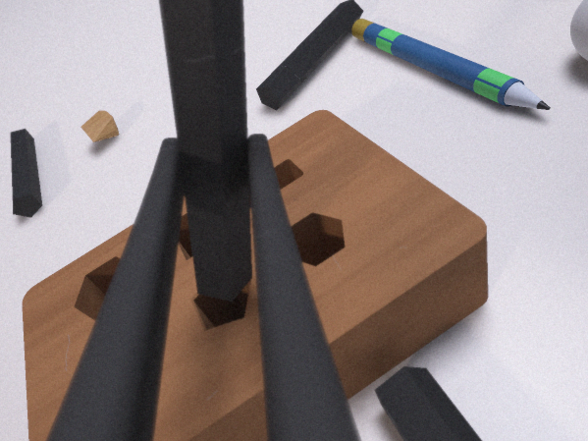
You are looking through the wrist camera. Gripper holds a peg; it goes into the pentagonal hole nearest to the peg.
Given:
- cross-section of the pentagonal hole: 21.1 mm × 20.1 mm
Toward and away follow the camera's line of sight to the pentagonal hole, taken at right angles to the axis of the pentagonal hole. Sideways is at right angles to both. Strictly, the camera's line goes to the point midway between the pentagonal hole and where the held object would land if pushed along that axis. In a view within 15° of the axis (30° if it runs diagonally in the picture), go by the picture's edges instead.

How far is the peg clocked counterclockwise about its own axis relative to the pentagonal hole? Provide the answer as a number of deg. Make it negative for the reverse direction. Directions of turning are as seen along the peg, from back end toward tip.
-23
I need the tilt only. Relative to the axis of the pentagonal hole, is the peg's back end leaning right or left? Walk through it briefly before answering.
Tip at (222, 279)
50 mm back along its center line: (211, 146)
If it were straight, that would be at (149, 173)
The difference has a component of 65.7 px right
At about 3.86 px/mm, that's 65.7 / 3.86 = 17.0 mm
Its back end leans asin(17.0 / 50) = 20° that way, so its tip points left
Answer: right
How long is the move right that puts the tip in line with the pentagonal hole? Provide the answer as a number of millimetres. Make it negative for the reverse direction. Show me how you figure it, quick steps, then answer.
Tip at (222, 279), pentagonal hole at (221, 298)
Gap along the axis ≈ 7.8 mm
Pushed straight in, it lands at (231, 291)
Its miss has a component of 11.5 px right
Scale that way ≈ 3.04 px/mm
Offset = 11.5 / 3.04 = 3.8 mm
Answer: -3.8
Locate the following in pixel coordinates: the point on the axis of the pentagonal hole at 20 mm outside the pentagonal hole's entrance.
(197, 264)
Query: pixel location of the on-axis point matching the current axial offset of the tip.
(212, 285)
